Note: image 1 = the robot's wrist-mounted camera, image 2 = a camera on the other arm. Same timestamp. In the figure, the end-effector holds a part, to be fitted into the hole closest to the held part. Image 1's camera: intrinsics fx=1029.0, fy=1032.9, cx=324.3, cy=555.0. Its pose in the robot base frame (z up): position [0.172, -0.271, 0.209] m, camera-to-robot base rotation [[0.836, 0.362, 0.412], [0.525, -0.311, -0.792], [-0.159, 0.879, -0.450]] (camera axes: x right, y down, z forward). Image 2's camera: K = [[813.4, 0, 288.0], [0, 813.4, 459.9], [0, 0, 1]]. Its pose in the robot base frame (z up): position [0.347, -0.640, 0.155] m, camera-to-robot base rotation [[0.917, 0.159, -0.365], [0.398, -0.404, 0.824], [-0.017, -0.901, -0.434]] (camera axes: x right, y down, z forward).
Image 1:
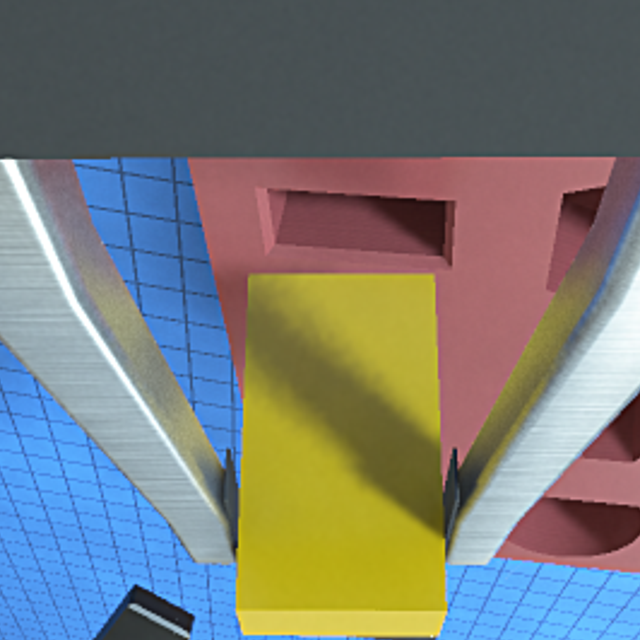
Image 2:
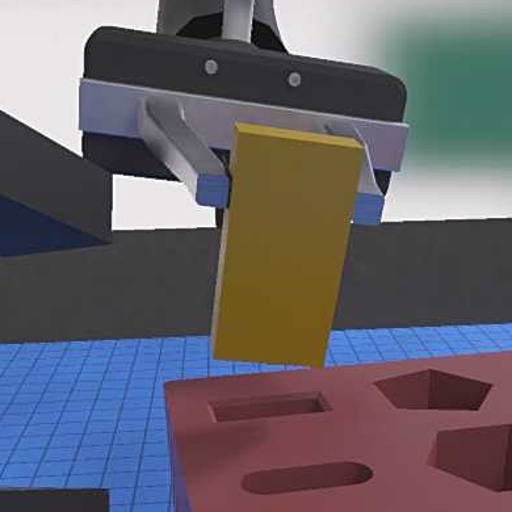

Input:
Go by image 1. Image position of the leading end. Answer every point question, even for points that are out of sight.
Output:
[341, 296]

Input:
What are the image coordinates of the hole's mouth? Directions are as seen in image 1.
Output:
[355, 230]

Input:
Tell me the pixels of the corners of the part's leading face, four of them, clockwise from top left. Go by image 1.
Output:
[248, 273], [434, 273], [428, 317], [254, 317]

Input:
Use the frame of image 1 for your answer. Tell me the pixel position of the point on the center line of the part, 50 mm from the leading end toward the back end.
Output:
[341, 532]

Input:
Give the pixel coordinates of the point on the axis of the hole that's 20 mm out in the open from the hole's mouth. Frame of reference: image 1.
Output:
[341, 305]

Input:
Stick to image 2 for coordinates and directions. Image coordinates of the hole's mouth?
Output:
[268, 406]

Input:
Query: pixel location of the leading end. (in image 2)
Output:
[266, 354]

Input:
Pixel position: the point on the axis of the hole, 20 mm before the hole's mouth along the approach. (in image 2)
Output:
[267, 348]

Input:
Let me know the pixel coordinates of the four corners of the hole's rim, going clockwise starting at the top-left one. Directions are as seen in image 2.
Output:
[211, 403], [316, 393], [327, 409], [217, 420]

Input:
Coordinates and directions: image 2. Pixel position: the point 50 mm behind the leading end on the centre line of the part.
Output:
[289, 197]

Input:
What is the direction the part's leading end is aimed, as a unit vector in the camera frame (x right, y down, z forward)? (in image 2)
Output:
[-0.15, 0.85, 0.50]

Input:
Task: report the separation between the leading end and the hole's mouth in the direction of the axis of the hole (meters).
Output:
0.018 m

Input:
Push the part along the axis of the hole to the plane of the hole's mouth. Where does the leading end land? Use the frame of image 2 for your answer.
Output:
[267, 406]

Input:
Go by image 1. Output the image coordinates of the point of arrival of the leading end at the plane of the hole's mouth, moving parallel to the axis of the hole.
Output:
[354, 229]

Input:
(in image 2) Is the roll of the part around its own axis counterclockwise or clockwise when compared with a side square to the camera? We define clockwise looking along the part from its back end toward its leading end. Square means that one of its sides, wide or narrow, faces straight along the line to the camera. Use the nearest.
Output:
counterclockwise

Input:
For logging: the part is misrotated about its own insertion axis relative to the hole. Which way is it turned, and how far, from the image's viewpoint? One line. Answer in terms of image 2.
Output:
clockwise 3 degrees

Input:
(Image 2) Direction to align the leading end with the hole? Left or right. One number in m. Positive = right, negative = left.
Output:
0.000

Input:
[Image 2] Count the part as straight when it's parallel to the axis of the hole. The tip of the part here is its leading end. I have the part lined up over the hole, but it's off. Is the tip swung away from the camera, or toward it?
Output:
Away from the camera.

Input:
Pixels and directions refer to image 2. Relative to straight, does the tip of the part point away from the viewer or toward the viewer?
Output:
away

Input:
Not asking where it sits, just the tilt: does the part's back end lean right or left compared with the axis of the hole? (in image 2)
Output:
right
